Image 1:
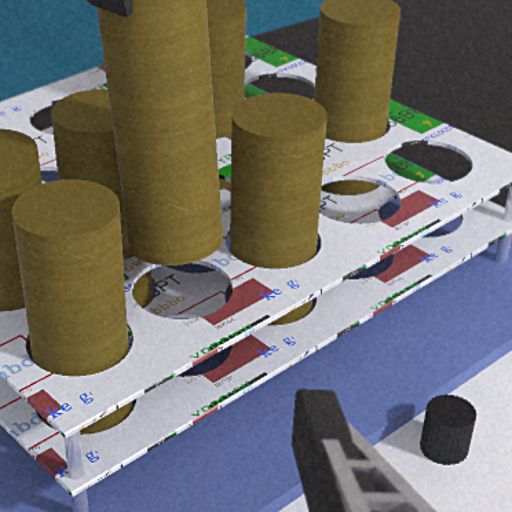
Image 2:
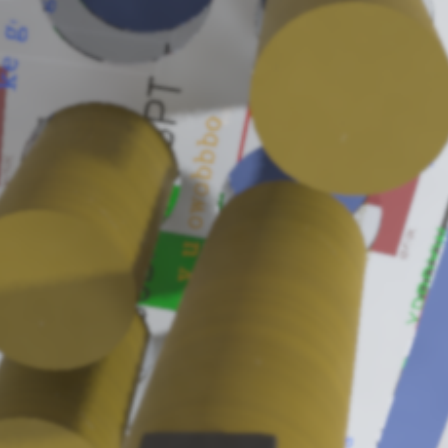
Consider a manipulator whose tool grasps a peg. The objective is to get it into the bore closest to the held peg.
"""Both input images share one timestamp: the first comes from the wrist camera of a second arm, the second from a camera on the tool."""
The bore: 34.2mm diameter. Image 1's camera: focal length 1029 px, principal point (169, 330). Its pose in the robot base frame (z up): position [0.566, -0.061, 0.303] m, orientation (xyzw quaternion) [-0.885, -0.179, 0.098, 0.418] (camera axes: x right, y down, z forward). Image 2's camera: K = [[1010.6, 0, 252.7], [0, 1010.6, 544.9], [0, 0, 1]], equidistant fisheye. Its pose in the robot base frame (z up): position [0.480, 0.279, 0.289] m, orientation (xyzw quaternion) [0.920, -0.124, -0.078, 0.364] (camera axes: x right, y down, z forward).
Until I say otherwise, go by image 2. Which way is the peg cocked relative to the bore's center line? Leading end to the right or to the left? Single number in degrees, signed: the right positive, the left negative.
5
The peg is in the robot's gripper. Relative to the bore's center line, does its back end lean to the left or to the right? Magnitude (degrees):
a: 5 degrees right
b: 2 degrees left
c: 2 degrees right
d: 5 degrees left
d
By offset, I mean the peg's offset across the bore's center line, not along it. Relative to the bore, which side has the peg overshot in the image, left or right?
Left
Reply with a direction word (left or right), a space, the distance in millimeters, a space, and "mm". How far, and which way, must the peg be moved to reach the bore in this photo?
right 2 mm
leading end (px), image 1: (175, 240)
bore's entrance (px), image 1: (182, 287)
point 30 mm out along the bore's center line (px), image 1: (180, 212)
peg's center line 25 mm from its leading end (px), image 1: (168, 171)
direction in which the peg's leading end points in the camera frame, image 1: [0.09, 0.81, 0.58]
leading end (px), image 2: (286, 253)
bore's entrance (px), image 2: (299, 213)
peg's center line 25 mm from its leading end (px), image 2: (270, 317)
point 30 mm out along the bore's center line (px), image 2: (296, 281)
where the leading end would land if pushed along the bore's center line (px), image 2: (289, 213)
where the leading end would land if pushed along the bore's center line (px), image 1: (176, 285)
